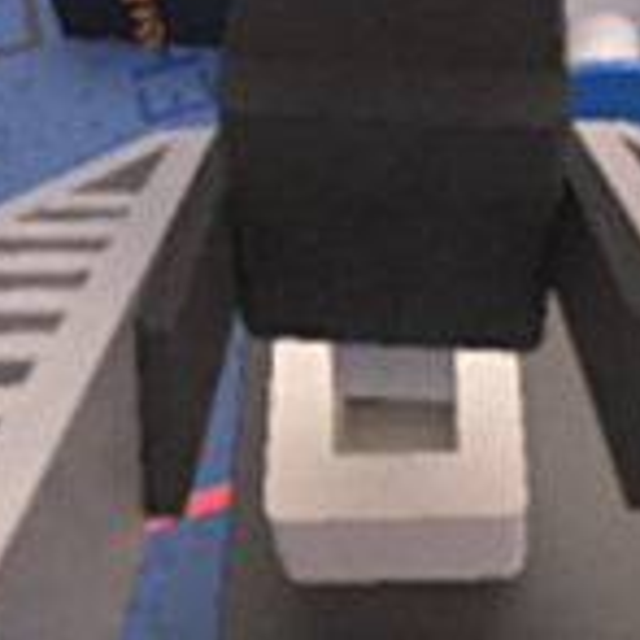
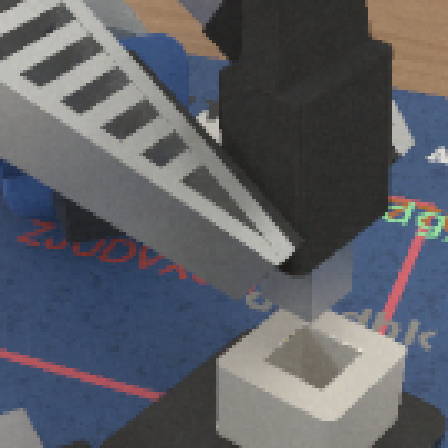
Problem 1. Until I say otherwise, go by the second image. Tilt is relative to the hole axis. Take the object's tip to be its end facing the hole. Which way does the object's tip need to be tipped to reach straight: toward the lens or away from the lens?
Toward the lens, by 3°.

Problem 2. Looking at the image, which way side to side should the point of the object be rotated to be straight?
Left

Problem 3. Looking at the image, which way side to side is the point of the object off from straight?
Right

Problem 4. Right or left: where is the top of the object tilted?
left

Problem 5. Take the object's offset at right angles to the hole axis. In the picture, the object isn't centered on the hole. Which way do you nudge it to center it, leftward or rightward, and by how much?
Rightward, 1.7 mm

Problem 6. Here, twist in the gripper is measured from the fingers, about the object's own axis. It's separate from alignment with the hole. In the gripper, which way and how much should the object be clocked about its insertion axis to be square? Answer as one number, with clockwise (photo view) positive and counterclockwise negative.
-4°
